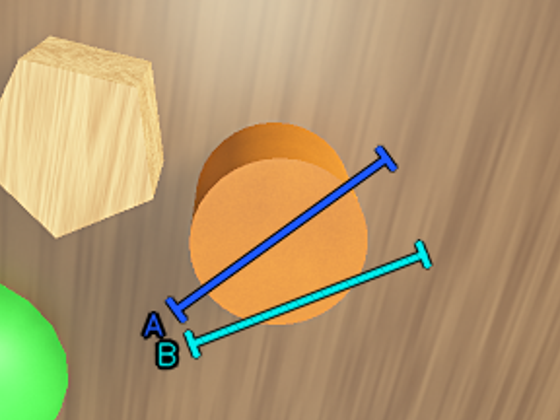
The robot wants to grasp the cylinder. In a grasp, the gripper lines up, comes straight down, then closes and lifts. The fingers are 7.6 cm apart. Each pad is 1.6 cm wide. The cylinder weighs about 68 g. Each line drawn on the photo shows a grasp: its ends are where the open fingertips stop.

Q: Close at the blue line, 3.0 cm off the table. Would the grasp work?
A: Yes
